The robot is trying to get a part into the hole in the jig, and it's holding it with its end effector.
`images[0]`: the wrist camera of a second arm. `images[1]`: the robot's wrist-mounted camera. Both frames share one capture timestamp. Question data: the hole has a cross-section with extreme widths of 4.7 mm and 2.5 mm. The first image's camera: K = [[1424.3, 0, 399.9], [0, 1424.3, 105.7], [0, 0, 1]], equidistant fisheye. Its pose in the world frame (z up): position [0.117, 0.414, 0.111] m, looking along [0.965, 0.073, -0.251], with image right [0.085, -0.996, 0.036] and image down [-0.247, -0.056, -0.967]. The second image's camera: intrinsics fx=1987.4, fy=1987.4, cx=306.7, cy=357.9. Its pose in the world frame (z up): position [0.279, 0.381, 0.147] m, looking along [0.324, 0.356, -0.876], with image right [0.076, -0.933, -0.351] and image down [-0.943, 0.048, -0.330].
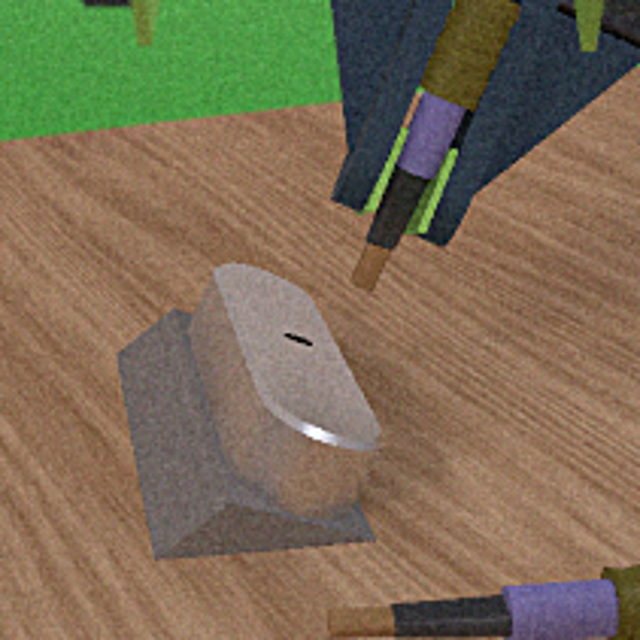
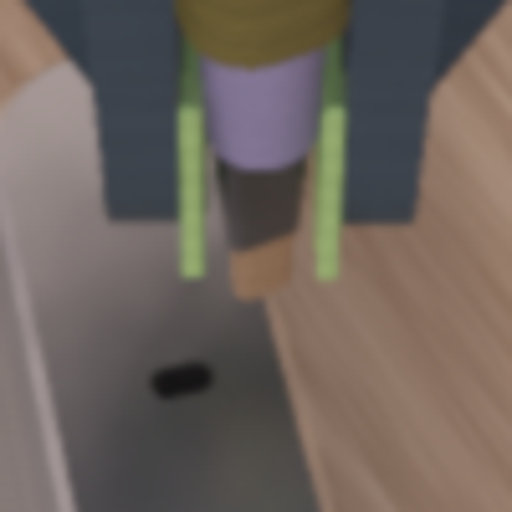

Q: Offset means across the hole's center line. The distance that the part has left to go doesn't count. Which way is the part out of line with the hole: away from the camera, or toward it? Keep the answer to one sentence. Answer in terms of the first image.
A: It is out of line away from the camera.

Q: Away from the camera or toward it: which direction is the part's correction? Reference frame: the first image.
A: Toward the camera.

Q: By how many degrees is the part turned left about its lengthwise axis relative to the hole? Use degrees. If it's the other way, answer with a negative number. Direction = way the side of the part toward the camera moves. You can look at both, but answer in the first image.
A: -10

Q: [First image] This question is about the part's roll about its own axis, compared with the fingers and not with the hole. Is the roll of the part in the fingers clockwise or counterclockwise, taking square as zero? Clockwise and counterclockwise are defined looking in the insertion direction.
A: Counterclockwise

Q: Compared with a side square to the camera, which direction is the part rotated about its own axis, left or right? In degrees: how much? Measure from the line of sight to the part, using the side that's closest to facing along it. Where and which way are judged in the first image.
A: Unclear from this view: somewhere between 5° left and 45° right. I'd look again from closer, or from another side.

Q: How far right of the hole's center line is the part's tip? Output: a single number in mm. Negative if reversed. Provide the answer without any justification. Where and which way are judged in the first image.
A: +6

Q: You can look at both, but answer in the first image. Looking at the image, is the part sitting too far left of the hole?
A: No
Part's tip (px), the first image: (361, 286)
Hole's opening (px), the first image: (298, 339)
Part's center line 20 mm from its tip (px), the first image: (411, 175)
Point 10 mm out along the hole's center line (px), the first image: (322, 285)
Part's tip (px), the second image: (262, 281)
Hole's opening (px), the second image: (182, 379)
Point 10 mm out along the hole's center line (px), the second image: (176, 319)
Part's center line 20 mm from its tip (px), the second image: (262, 130)
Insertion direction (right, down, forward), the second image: [-0.02, 0.44, 0.90]
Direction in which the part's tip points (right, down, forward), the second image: [-0.02, 0.44, 0.90]
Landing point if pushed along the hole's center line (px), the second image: (262, 353)
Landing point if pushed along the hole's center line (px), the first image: (333, 348)

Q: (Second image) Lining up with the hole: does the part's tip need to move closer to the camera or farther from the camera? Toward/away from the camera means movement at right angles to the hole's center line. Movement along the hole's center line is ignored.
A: Closer
